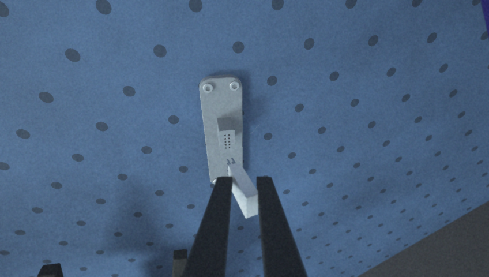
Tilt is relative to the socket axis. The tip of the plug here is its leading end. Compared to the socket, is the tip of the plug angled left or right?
Left.
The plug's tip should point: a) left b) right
b
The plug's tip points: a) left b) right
a
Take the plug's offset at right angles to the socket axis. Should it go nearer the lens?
No
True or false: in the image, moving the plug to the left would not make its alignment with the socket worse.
False
